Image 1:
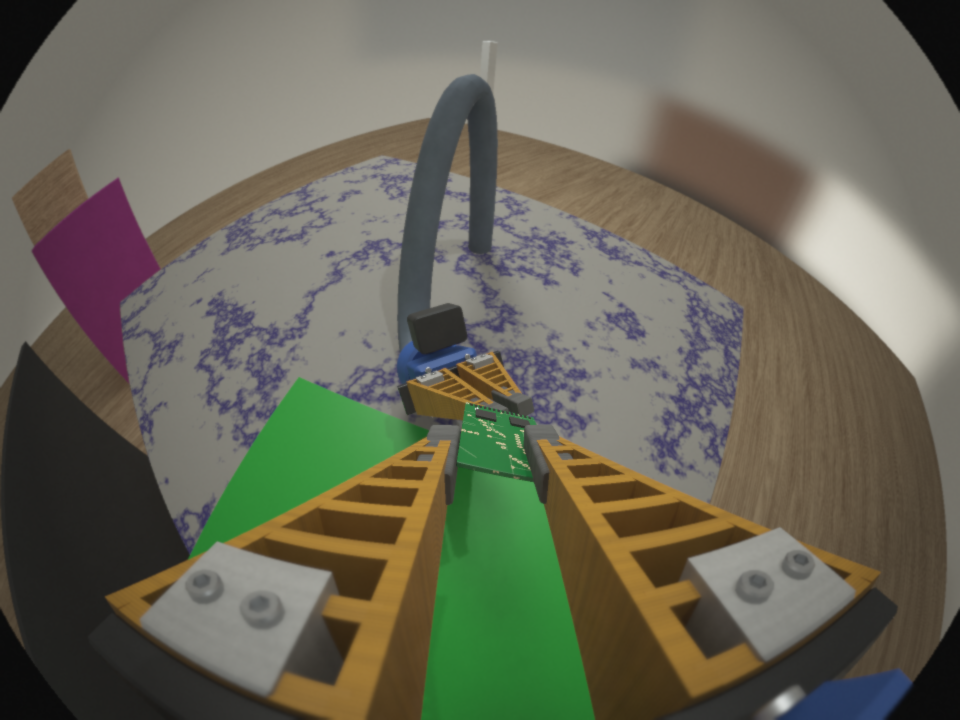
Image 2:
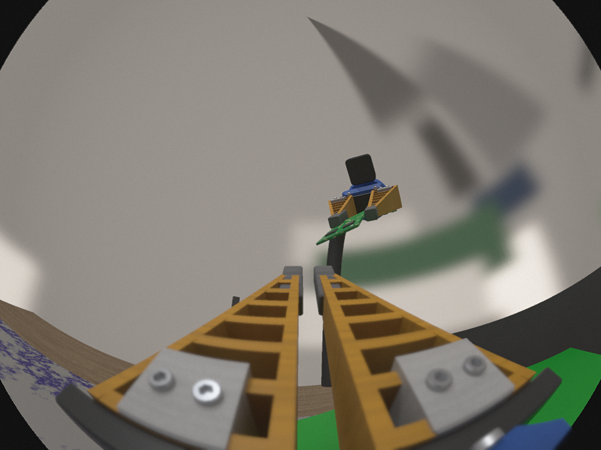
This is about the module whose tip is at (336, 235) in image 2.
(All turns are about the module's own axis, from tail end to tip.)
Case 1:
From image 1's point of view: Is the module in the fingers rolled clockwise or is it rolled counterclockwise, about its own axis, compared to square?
clockwise
